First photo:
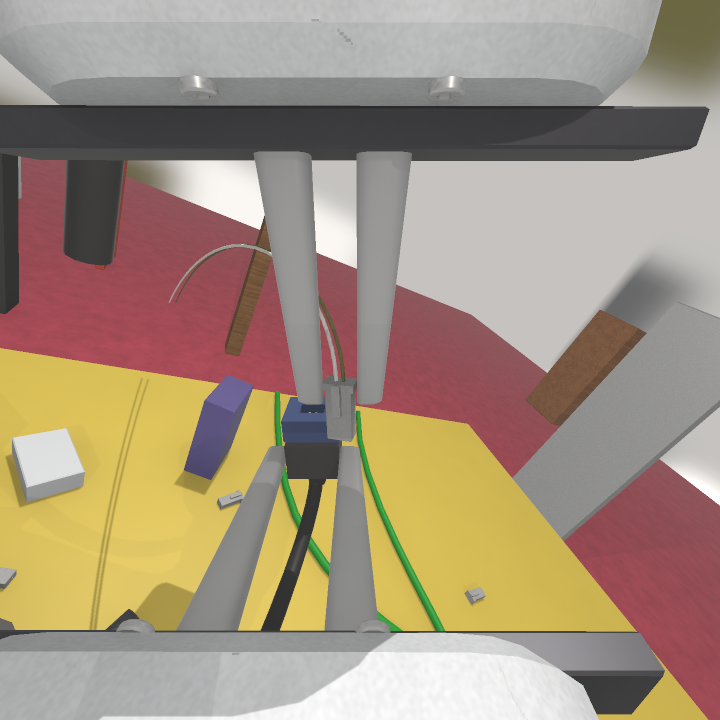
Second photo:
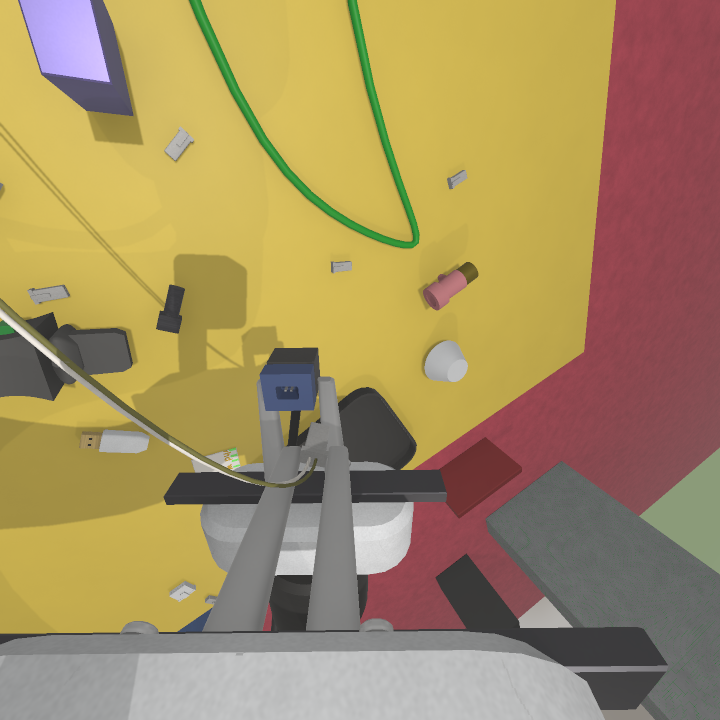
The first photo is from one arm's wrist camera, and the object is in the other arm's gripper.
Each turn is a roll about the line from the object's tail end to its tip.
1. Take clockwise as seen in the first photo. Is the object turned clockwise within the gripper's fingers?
Yes
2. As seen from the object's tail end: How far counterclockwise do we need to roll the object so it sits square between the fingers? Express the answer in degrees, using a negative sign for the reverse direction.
16
